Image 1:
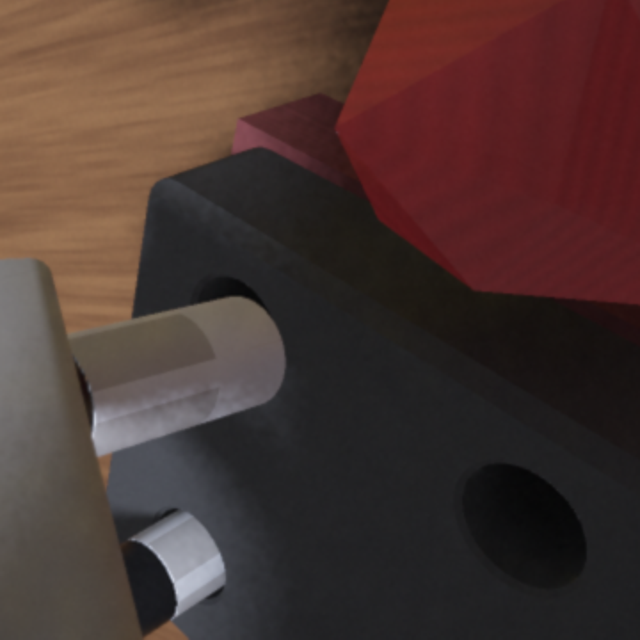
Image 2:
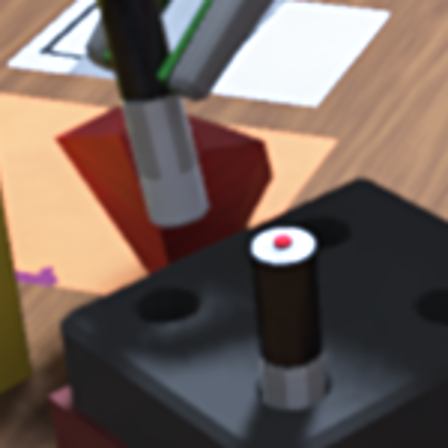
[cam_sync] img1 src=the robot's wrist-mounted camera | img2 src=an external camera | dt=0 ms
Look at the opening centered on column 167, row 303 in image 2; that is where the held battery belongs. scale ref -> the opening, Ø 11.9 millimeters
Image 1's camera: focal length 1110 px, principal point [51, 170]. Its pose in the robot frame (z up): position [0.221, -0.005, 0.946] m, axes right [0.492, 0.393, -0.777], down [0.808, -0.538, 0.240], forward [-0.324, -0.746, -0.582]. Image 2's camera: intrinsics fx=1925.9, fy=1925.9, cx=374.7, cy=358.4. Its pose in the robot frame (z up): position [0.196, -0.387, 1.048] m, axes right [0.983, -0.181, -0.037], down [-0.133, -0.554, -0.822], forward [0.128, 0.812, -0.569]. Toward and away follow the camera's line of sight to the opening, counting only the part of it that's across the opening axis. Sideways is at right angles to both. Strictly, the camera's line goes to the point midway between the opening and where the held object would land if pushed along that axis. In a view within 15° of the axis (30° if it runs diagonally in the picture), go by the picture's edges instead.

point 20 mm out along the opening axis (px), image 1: [96, 393]
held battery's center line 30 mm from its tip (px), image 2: [141, 57]
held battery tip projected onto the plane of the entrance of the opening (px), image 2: [185, 265]
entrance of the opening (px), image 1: [232, 329]

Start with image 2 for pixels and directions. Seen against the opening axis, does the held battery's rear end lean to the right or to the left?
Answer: left

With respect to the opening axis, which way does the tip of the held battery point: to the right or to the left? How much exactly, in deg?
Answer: right, 6.8°

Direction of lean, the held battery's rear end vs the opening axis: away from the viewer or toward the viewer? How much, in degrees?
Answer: away, 6.4°

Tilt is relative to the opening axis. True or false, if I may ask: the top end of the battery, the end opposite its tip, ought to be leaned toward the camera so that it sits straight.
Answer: True
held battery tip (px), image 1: [244, 350]
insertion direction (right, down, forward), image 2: [0.04, 0.82, 0.57]
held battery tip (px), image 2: [179, 213]
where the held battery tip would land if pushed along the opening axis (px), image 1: [316, 314]
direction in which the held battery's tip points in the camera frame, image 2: [0.17, 0.86, 0.48]

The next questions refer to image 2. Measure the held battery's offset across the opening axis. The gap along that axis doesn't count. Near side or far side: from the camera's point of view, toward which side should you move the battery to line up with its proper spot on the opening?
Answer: Near side

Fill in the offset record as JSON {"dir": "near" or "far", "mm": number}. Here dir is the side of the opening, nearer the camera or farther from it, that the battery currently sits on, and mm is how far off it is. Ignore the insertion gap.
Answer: {"dir": "far", "mm": 12.2}
